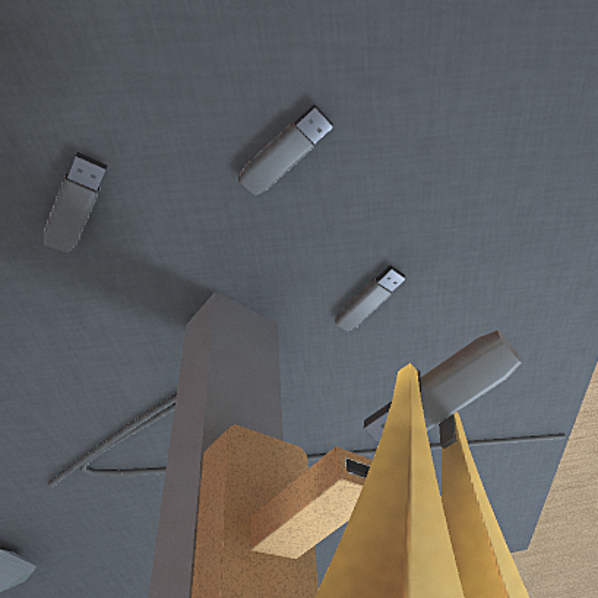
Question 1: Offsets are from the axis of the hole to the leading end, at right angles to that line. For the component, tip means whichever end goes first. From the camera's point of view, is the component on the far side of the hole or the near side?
The near side
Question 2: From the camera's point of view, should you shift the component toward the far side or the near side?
The far side
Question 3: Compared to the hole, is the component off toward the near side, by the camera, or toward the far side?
Toward the near side, 7.7 mm.
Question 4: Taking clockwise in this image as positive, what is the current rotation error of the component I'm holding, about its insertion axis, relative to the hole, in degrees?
+20°
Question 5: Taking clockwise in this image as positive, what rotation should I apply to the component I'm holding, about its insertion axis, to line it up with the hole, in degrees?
-20°
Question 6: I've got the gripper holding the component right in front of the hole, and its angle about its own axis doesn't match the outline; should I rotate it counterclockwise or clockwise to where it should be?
Rotate it 20° counterclockwise.
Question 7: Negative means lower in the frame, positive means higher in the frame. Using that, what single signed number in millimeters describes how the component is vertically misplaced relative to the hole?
+5.2 mm
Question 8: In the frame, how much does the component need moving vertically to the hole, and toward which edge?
5.2 mm, toward the bottom edge
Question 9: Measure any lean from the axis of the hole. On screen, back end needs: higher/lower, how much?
Higher, 4°
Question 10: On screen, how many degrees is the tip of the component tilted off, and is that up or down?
4°, up
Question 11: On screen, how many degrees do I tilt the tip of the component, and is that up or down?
4°, down
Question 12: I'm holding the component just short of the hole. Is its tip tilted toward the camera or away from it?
Toward the camera.
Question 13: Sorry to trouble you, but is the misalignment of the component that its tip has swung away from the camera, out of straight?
No
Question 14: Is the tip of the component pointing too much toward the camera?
Yes
